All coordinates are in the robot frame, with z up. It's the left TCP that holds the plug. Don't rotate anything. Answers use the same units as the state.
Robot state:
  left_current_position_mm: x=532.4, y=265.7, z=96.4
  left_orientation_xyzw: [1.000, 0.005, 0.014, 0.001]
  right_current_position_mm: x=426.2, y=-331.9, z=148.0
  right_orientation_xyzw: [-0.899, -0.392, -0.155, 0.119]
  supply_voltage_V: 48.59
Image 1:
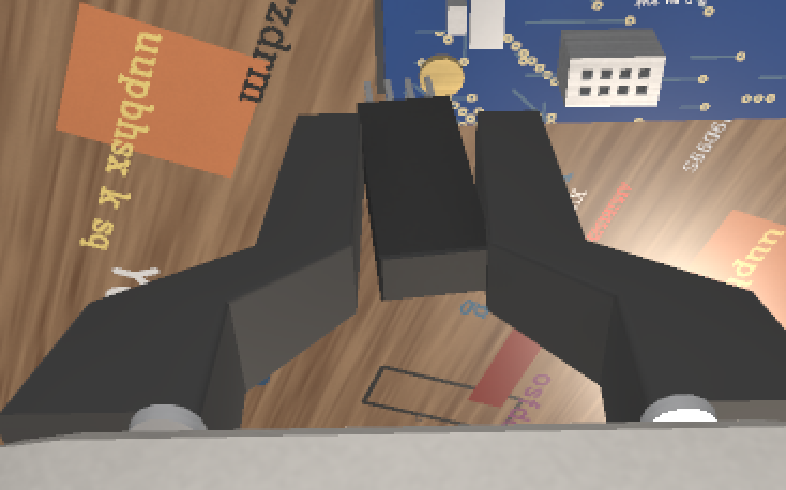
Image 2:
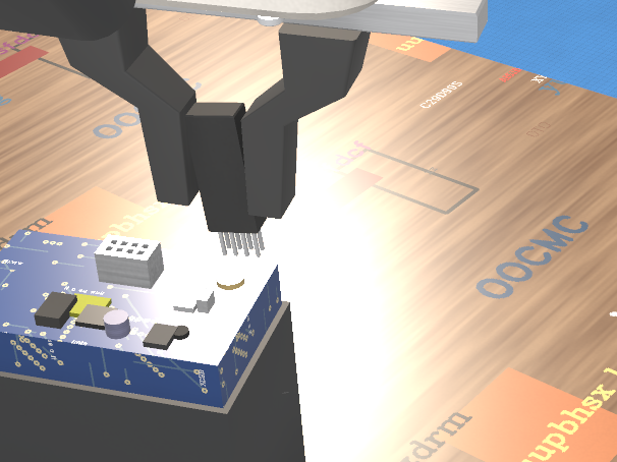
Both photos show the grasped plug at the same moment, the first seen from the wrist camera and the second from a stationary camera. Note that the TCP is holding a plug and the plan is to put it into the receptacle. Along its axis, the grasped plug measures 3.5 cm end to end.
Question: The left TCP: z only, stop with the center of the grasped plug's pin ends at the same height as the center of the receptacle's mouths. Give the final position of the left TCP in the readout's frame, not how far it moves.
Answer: x=532.4, y=265.7, z=91.6
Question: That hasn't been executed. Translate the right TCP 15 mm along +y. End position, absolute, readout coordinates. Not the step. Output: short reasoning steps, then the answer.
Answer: Now at x=426.2, y=-331.9, z=148.0
Move by x=0.0, y=15.0, z=0.0
x: 426.2 + 0.0 = 426.2
y: -331.9 + 15.0 = -316.9
z: 148.0 + 0.0 = 148.0
So: x=426.2, y=-316.9, z=148.0
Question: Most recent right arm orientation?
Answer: [-0.899, -0.392, -0.155, 0.119]
